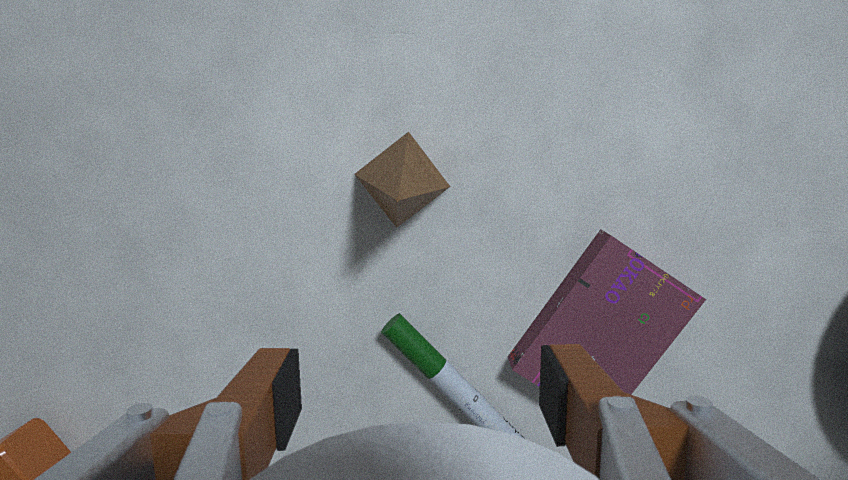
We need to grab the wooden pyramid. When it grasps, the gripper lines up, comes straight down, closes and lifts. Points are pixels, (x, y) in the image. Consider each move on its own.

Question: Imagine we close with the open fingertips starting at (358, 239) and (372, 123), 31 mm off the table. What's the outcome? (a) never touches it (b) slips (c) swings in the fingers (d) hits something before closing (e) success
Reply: b

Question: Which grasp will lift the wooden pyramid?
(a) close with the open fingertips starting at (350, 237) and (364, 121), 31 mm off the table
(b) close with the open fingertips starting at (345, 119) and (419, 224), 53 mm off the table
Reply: (b)

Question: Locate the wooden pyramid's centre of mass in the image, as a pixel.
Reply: (401, 184)

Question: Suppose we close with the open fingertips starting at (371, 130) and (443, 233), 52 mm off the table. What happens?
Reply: It's held firmly, and lifts cleanly.

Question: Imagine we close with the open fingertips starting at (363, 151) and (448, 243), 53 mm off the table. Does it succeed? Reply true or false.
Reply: true

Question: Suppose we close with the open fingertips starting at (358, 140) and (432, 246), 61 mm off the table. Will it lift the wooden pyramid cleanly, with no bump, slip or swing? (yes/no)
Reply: yes
